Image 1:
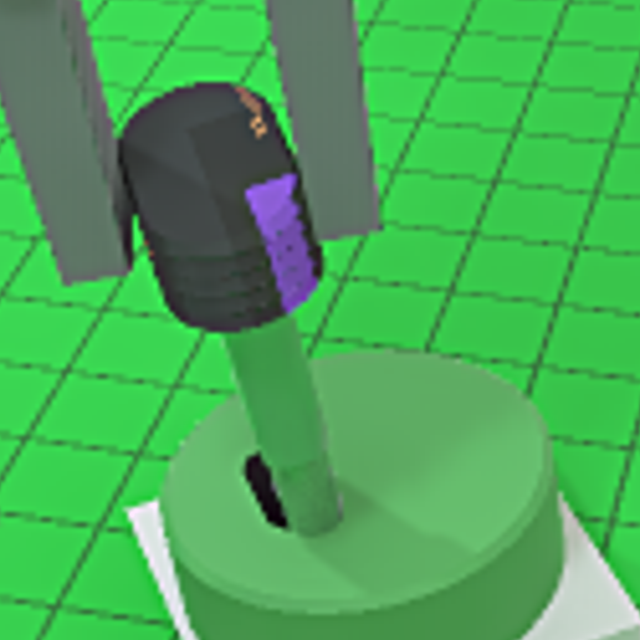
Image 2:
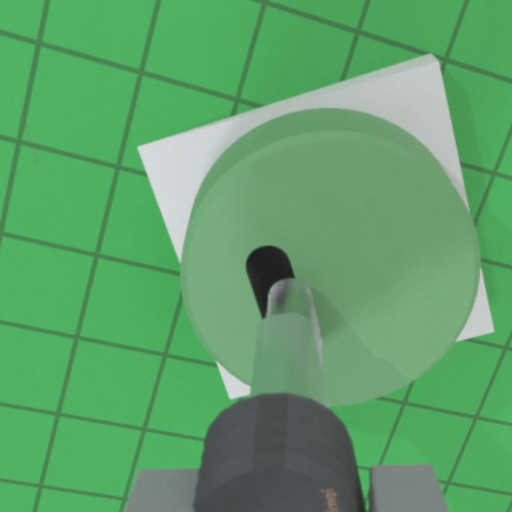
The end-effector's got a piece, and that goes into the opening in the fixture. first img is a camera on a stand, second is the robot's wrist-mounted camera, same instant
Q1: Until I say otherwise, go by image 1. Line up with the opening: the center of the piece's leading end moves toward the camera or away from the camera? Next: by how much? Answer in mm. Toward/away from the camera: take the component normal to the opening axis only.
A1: away, 5.7 mm
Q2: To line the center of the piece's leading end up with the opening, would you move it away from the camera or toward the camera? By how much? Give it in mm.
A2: away, 5.7 mm
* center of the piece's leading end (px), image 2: [296, 319]
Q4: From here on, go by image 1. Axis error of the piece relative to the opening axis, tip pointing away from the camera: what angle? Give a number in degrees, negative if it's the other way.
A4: 4.9
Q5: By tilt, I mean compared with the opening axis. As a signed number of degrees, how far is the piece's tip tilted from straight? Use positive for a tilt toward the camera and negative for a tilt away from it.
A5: -4.9°
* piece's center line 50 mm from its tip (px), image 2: [289, 481]
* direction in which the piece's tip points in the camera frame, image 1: [0.18, 0.72, 0.68]
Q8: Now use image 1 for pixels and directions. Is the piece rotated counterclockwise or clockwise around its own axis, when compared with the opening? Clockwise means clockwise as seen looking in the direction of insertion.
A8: clockwise
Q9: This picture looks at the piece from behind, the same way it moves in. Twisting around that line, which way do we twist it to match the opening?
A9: Counterclockwise.
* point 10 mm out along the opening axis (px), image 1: [271, 439]
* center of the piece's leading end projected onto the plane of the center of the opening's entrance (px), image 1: [309, 504]
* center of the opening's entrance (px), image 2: [276, 291]
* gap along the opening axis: 2.6 mm
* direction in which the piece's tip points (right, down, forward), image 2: [0.02, -0.51, 0.86]
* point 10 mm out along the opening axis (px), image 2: [276, 312]
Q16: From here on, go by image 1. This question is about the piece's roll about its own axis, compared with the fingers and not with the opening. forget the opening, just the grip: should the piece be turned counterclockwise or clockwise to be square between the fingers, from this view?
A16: clockwise
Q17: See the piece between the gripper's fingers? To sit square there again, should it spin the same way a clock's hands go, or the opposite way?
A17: It should spin the same way as a clock's hands, by 10.8°.
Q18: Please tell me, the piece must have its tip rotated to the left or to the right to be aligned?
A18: To the left.
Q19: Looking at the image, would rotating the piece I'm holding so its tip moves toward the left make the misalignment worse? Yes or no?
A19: No
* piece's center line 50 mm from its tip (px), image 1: [234, 254]
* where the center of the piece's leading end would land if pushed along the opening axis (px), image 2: [295, 313]
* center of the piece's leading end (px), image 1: [306, 492]
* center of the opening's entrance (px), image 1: [282, 487]
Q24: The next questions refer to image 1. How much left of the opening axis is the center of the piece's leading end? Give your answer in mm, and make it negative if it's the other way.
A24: -3.6
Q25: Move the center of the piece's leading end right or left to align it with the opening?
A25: left
